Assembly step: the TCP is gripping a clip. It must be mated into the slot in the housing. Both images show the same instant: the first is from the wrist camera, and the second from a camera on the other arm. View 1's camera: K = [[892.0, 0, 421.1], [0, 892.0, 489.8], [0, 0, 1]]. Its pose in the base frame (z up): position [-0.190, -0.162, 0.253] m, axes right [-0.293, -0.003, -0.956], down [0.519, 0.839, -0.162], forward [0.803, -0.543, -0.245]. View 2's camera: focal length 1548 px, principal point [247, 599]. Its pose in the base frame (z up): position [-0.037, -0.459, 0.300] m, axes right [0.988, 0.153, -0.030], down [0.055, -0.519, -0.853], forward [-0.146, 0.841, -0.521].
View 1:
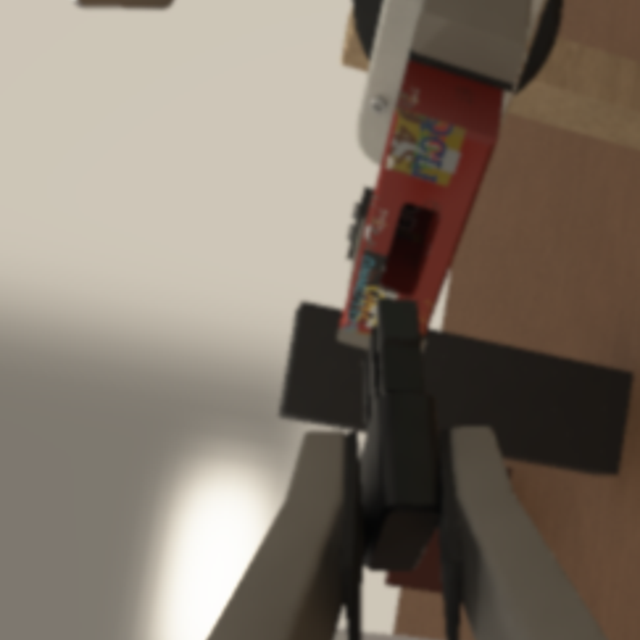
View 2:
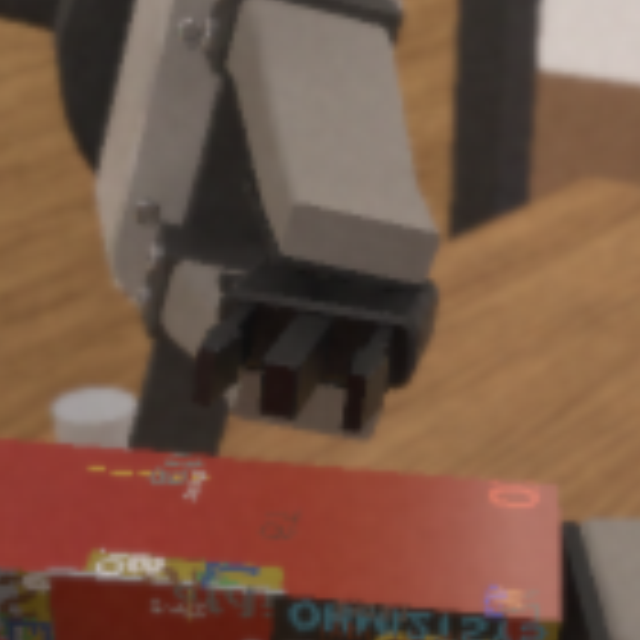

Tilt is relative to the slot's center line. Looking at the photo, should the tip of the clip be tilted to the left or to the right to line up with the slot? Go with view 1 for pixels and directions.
To the right.
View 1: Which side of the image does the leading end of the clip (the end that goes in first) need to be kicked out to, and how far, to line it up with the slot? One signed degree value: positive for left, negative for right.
-13°
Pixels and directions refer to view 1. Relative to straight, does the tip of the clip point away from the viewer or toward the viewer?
toward
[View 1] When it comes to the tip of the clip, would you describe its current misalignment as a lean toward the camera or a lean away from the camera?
Toward
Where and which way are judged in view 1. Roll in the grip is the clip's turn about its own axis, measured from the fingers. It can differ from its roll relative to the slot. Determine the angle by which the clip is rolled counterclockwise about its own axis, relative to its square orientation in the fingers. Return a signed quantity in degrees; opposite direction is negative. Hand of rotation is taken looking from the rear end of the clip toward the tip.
-10
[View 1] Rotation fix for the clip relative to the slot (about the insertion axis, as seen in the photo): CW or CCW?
CW
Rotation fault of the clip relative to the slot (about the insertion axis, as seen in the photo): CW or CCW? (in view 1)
CCW
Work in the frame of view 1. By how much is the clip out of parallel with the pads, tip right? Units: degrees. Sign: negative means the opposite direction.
-2
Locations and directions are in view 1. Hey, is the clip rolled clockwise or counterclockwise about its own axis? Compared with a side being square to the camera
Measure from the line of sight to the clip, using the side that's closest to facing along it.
Clockwise
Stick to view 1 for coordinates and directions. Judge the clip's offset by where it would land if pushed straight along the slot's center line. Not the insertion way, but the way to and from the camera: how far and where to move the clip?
3.5 mm farther from the camera
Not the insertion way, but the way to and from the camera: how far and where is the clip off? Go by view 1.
3.5 mm too close to the camera
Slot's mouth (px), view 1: [408, 252]
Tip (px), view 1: [388, 333]
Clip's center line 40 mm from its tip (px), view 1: [400, 518]
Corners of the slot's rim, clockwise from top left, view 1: [402, 200], [442, 212], [414, 298], [377, 287]
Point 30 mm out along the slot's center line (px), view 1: [388, 351]
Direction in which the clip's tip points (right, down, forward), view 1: [-0.07, -0.89, 0.45]
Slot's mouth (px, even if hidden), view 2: [274, 535]
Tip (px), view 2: [278, 390]
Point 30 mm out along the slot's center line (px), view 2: [306, 392]
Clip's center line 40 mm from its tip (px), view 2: [338, 306]
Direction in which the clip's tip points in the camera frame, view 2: [-0.24, 0.43, -0.87]
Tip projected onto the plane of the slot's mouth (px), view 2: [243, 526]
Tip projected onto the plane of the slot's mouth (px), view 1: [408, 239]
